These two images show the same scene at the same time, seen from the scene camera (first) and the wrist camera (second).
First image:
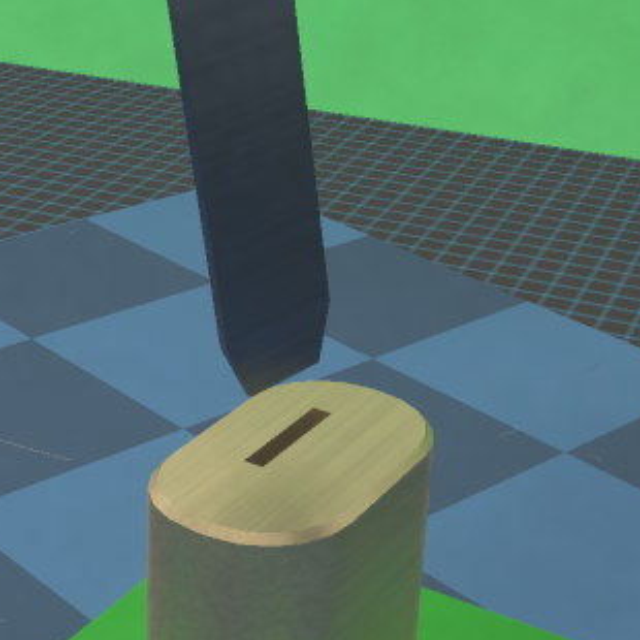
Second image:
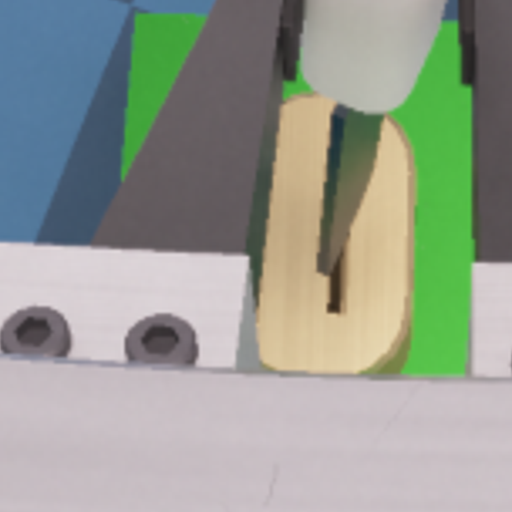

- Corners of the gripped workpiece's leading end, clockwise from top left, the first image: (246, 395), (315, 360), (319, 362), (250, 397)
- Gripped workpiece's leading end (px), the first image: (283, 378)

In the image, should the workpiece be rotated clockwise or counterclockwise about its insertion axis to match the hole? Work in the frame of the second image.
counterclockwise
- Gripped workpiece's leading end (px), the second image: (342, 240)
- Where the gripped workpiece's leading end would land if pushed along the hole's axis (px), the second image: (345, 249)

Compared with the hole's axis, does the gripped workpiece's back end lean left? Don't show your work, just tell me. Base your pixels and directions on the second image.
No
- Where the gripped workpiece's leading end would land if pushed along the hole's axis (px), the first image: (280, 436)
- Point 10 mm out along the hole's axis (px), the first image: (292, 365)
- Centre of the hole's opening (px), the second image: (339, 253)
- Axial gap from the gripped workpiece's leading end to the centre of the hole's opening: 8.2 mm
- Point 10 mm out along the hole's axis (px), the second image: (335, 241)
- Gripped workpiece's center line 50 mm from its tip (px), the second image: (364, 87)

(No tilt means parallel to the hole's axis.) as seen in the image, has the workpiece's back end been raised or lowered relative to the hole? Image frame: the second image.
it's been raised.
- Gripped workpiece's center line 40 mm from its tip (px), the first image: (243, 82)
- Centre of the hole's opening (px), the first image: (288, 436)
